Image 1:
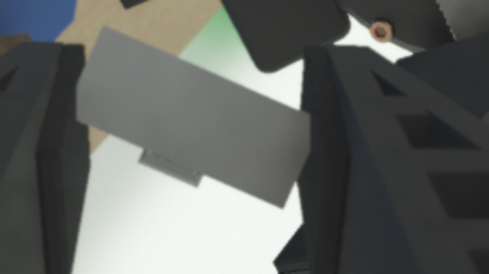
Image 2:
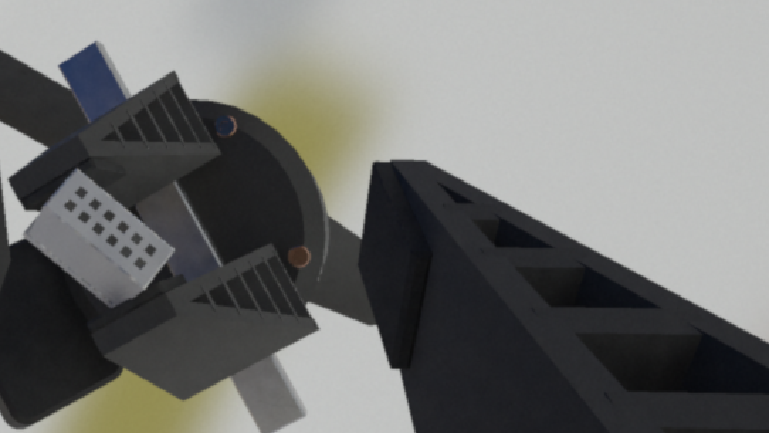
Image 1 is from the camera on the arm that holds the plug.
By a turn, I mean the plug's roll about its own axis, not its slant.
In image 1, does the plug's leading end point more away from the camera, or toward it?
Away
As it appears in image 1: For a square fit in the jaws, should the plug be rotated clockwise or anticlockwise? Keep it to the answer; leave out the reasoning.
Anticlockwise
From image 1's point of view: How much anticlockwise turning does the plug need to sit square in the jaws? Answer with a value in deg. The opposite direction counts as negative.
+23
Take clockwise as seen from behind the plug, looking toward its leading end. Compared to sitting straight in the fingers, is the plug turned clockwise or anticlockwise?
Clockwise
